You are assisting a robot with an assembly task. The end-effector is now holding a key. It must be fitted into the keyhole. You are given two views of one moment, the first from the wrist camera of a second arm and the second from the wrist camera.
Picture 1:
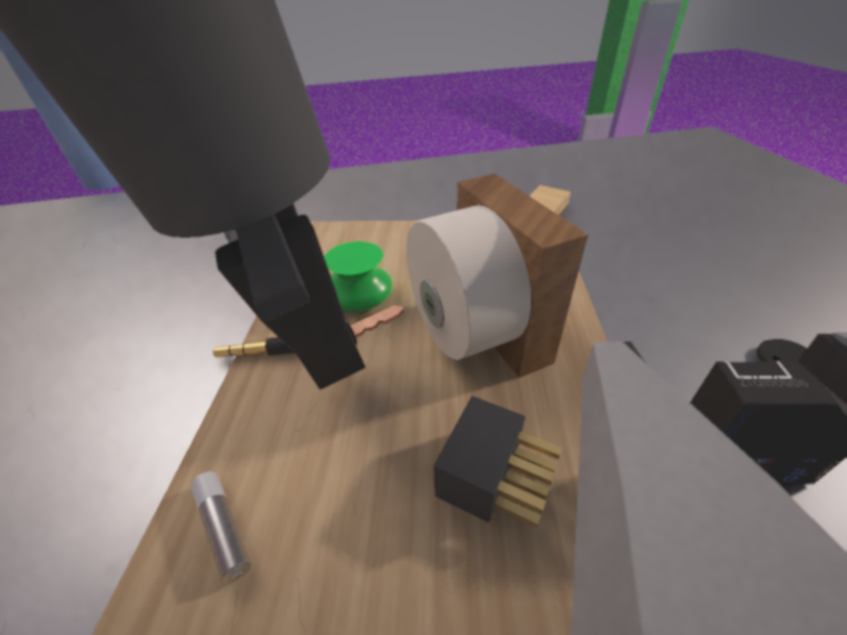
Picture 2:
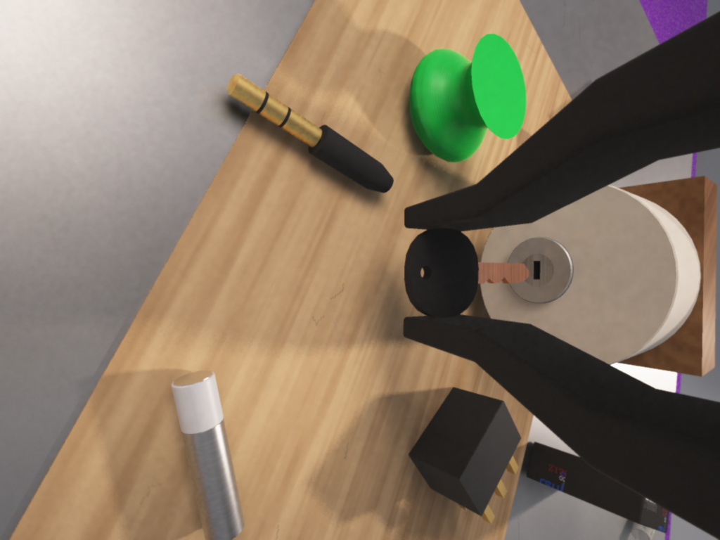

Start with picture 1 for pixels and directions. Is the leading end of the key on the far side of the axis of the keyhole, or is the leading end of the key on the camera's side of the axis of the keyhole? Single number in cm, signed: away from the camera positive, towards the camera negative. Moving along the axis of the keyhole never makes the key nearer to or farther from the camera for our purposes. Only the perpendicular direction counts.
-0.4
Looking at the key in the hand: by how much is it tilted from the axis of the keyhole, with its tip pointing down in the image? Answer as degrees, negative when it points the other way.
-7
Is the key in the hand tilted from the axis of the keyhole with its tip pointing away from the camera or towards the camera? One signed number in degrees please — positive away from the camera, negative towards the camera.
-6
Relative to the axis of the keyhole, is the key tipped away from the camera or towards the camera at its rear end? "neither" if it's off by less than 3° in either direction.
Away
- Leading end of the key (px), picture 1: (402, 309)
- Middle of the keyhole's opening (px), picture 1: (430, 304)
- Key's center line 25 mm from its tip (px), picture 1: (355, 330)
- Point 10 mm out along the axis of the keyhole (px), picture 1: (412, 309)
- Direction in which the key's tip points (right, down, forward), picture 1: [0.89, -0.42, 0.18]
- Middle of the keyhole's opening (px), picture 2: (536, 270)
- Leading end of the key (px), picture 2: (526, 273)
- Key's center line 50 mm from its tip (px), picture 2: (416, 272)
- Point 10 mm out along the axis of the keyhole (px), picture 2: (524, 269)
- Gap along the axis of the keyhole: 1.6 cm
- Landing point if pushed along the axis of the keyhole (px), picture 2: (546, 273)
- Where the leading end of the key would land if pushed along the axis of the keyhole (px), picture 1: (431, 299)
